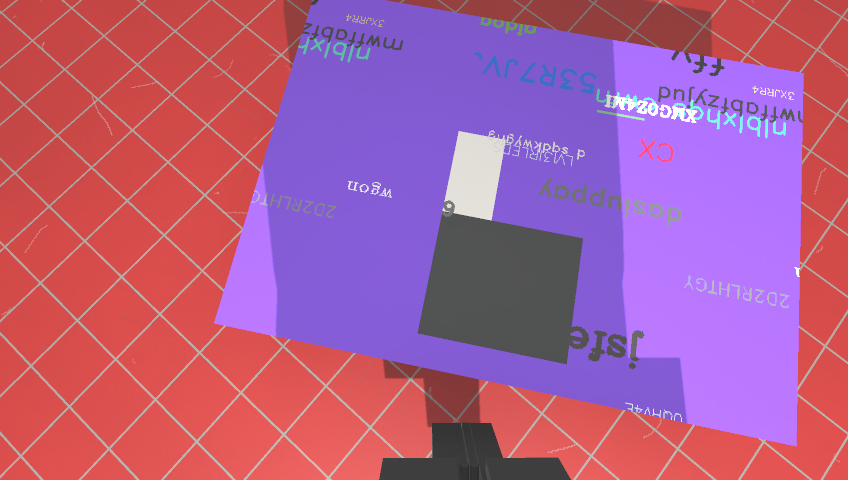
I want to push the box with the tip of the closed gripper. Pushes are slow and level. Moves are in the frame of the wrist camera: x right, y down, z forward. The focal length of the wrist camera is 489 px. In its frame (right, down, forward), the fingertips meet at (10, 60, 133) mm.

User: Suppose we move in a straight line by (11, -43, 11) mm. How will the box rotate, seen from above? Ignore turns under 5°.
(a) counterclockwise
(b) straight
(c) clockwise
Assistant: b

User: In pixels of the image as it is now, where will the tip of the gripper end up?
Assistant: (494, 297)

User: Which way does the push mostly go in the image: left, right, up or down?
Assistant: up
